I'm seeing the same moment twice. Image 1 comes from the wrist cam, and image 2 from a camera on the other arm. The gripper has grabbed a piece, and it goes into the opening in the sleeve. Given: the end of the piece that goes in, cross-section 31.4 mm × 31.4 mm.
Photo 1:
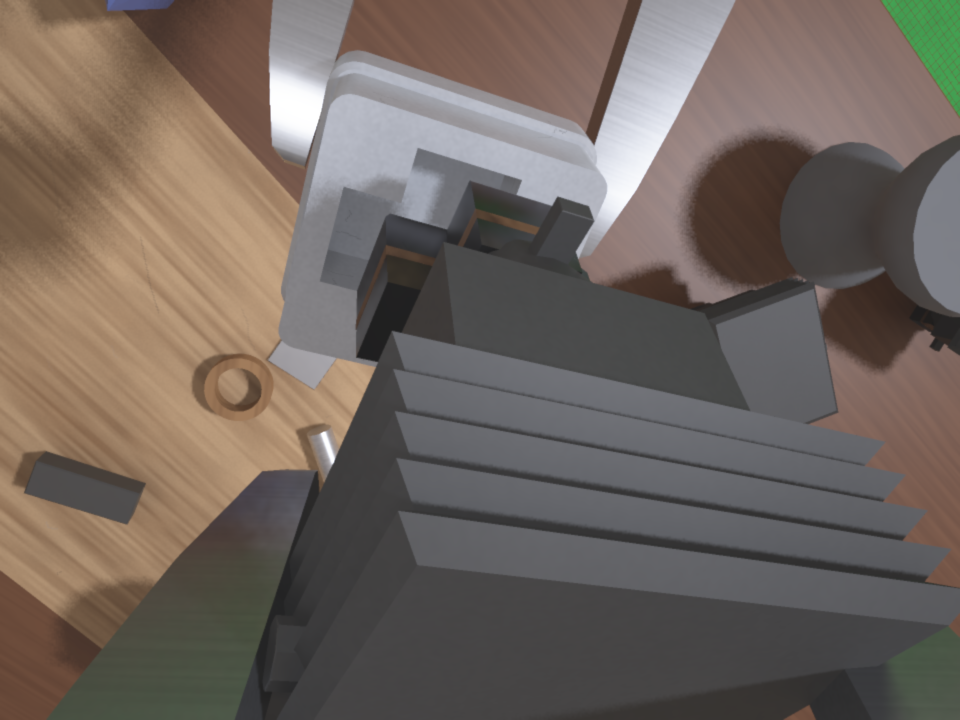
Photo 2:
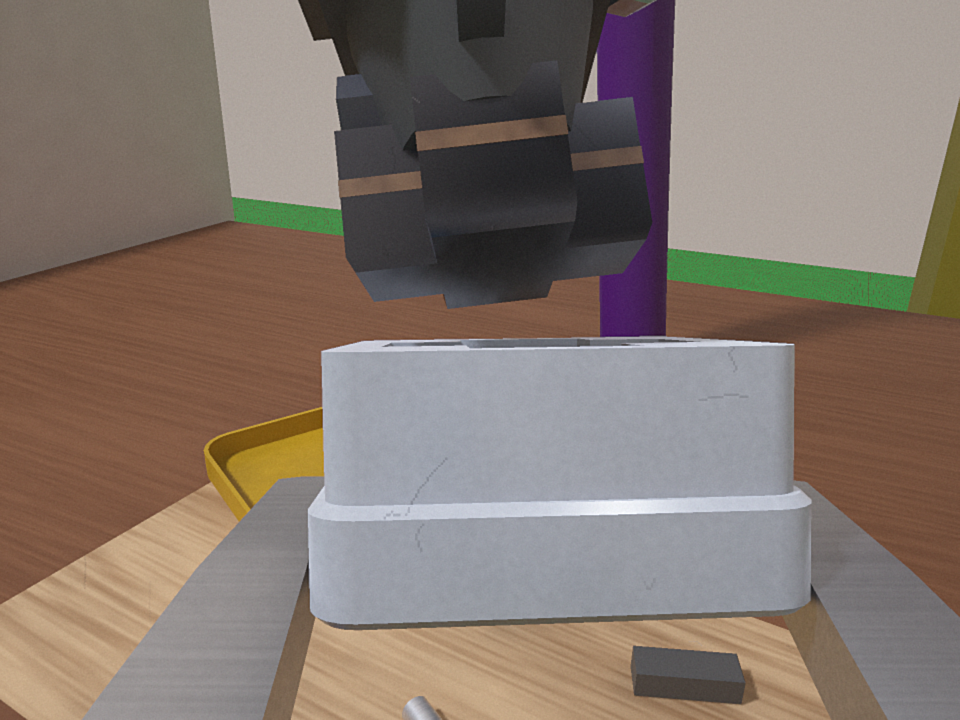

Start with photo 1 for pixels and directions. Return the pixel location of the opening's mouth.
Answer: [436, 264]
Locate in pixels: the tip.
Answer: [472, 275]
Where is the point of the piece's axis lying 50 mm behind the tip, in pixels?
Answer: [519, 583]
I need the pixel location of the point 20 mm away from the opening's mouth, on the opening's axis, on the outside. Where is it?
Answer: [442, 327]
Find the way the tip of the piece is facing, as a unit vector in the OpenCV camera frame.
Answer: [-0.10, -0.71, 0.70]
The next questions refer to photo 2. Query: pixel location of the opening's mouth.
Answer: [534, 342]
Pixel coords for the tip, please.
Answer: [499, 272]
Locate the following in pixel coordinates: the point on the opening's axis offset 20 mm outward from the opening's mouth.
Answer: [532, 167]
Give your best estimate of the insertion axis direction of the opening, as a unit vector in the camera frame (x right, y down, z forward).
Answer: [0.01, 1.00, 0.05]
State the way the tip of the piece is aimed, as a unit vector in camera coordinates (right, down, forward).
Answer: [0.12, 0.98, -0.15]
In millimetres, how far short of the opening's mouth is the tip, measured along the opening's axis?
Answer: 7.8 mm
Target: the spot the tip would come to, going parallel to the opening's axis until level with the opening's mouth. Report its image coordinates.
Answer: [500, 343]
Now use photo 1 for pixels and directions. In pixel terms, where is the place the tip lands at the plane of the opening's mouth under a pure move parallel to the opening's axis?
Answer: [468, 253]
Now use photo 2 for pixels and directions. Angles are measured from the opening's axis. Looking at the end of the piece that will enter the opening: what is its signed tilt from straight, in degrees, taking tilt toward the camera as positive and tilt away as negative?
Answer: 11°
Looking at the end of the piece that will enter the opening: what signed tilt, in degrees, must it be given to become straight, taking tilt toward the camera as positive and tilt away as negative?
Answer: -11°
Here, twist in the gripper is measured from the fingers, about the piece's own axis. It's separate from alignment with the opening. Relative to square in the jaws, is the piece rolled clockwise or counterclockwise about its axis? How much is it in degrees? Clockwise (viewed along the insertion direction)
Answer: Clockwise, 21°
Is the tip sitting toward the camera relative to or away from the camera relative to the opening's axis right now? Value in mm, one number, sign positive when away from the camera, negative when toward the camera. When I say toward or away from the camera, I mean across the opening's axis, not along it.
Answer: -3.7
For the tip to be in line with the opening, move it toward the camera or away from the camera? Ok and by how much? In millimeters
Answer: Away, 3.7 mm
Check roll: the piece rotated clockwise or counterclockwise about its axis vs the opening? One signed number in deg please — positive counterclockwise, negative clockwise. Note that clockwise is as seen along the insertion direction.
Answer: -3
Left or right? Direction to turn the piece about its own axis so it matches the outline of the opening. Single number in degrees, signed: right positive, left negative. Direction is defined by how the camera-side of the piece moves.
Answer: +3
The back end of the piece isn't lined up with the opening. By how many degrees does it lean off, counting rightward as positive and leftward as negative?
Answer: -7°
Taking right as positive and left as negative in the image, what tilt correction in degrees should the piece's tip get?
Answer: -7°
